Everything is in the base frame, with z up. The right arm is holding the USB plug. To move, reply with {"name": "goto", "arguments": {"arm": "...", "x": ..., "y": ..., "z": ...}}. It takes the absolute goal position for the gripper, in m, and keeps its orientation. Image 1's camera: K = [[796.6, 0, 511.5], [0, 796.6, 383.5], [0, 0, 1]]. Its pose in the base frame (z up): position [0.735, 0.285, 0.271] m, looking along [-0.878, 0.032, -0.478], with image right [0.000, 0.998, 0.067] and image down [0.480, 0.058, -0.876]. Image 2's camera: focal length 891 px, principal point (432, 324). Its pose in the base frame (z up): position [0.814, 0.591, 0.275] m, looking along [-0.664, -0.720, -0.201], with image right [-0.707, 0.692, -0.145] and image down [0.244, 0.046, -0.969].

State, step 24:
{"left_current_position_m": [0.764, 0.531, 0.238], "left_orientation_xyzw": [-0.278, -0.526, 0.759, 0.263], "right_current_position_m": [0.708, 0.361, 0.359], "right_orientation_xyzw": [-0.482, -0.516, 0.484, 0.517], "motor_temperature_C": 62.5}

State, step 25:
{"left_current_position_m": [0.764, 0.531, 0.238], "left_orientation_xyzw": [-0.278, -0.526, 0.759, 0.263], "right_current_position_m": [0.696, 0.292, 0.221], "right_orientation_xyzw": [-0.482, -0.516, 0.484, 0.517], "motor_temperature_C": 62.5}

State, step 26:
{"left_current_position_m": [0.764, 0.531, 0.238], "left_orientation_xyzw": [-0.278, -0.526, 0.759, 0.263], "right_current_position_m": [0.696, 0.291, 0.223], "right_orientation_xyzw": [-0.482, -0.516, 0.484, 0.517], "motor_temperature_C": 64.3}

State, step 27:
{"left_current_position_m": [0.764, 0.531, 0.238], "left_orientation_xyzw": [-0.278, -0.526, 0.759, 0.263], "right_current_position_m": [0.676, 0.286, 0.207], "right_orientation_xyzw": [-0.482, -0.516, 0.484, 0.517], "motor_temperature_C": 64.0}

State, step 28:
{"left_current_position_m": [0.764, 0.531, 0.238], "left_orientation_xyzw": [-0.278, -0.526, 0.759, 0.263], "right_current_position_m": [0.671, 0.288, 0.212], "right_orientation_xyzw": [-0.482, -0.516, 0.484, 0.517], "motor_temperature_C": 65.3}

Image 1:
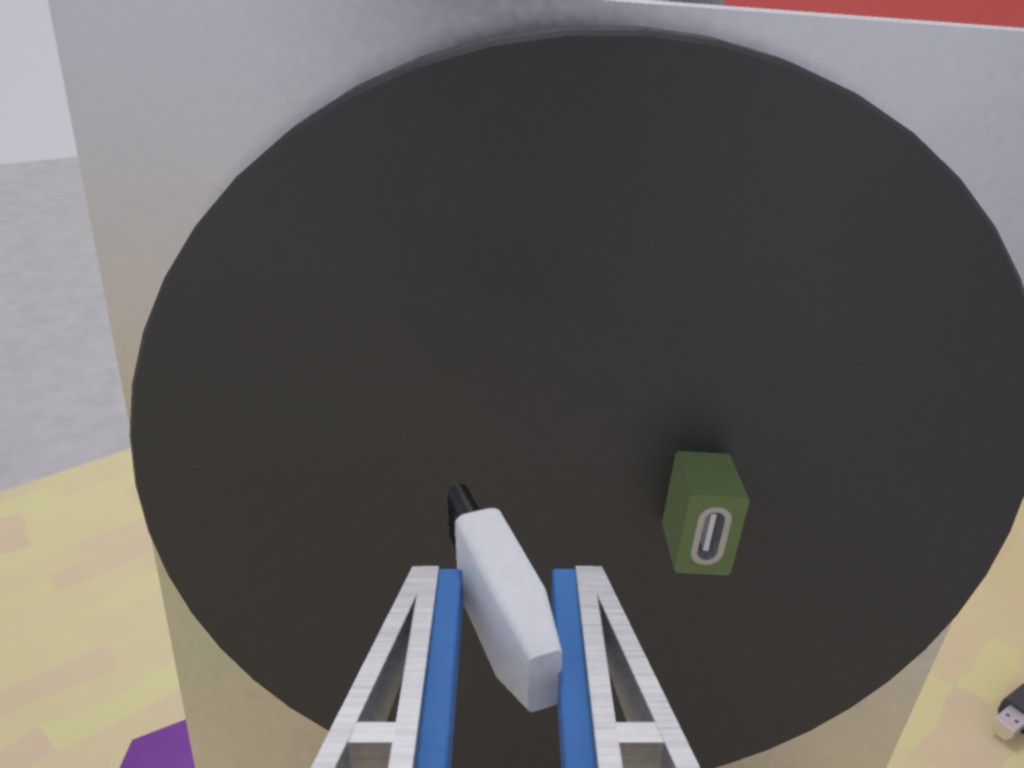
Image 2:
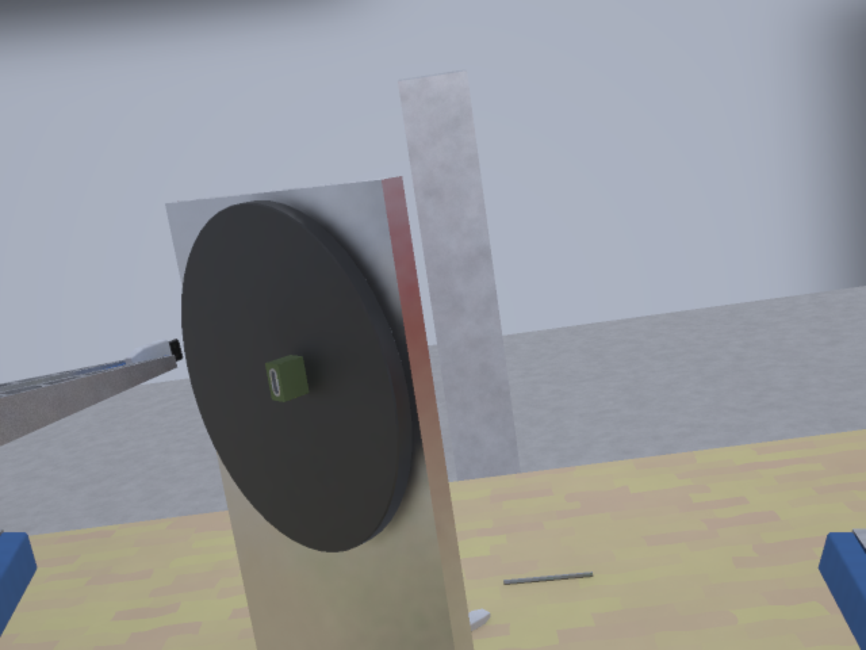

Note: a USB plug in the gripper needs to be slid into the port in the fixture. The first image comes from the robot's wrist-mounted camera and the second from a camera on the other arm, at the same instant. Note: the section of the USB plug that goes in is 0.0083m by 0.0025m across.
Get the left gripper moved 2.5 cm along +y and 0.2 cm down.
{"name": "goto", "arguments": {"arm": "left", "x": 0.764, "y": 0.556, "z": 0.236}}

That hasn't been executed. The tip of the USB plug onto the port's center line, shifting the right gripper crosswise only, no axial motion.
{"name": "goto", "arguments": {"arm": "right", "x": 0.671, "y": 0.324, "z": 0.197}}
